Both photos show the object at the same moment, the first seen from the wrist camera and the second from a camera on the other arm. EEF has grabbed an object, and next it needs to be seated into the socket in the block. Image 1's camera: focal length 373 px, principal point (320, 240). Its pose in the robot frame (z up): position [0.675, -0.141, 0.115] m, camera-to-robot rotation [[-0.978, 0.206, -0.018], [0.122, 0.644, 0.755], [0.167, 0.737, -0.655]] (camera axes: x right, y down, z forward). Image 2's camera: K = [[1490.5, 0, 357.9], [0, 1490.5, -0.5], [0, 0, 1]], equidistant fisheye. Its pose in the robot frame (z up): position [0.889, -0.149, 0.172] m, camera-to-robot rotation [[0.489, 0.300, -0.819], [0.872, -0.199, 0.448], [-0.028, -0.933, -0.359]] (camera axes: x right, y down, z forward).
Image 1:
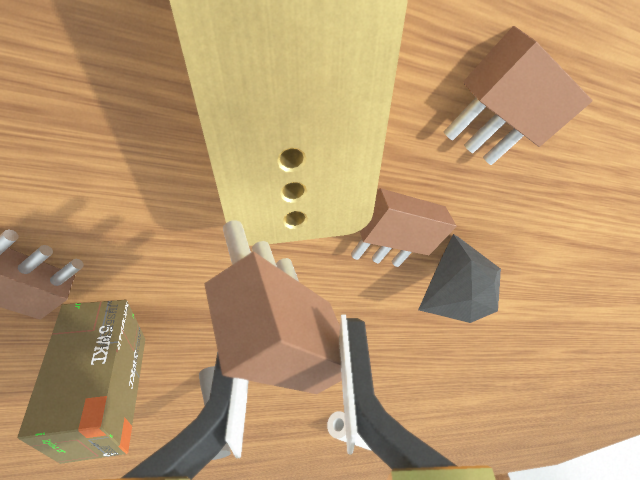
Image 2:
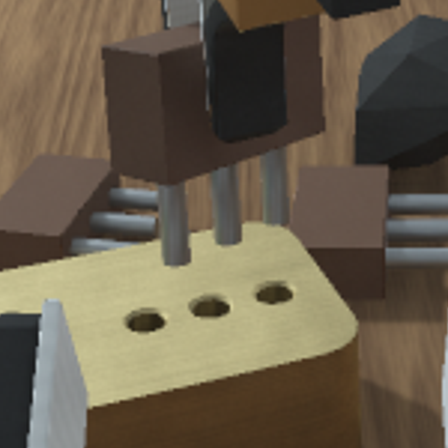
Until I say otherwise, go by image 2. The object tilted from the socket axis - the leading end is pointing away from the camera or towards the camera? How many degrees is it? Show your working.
Leading end at (228, 241)
10 mm back along its center line: (224, 184)
If it were straight, that would be at (224, 188)
The difference has a component of 5.4 px away from the camera
At about 2.85 px/mm, that's 5.4 / 2.85 = 1.9 mm
Its rear end leans asin(1.9 / 10) = 11° that way, so its leading end points towards the camera
Final answer: 11 degrees towards
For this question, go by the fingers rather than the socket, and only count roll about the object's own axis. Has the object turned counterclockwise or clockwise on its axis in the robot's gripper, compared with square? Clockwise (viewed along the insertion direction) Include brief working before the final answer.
Across its leading end, its midline runs from (167, 265) to (285, 218)
Square in the fingers, that would run from (146, 254) to (308, 228)
So it's rolled about 29° counterclockwise
Final answer: counterclockwise
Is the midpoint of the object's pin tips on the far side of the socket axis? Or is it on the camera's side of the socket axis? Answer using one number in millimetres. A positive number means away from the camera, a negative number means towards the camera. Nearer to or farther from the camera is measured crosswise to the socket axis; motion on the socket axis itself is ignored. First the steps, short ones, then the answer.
Image 2: leading end at (228, 241), socket at (210, 306)
Image 1: leading end at (260, 246), socket at (293, 192)
Let g be the gap along the axis, d the offset away from image 2's camera, and s the offset to the right in image 2
s ≈ 4.0 mm
In image 2 it looks 10.5 mm out along the axis: 0.84 g + 0.54 d = 10.5
In image 1 it looks -11.6 mm across the axis (right is positive): 0.94 d - 0.34 s = -11.6
Solving: g = 19.5 mm, d = -10.9 mm
Final answer: -10.9
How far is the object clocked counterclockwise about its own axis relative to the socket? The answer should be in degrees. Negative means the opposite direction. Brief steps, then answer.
Across its leading end, its midline runs from (167, 265) to (285, 218)
Matched to the socket, that would run from (146, 253) to (308, 228)
So it's rolled about 30° counterclockwise
Final answer: 30
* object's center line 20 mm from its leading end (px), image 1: (281, 309)
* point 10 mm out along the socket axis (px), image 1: (298, 215)
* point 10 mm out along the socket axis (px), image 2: (206, 258)
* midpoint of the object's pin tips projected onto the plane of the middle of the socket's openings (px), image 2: (236, 337)
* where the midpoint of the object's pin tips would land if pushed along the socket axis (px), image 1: (256, 199)
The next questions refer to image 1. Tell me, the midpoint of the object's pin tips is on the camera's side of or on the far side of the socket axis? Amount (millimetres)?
0.9 mm to the far side
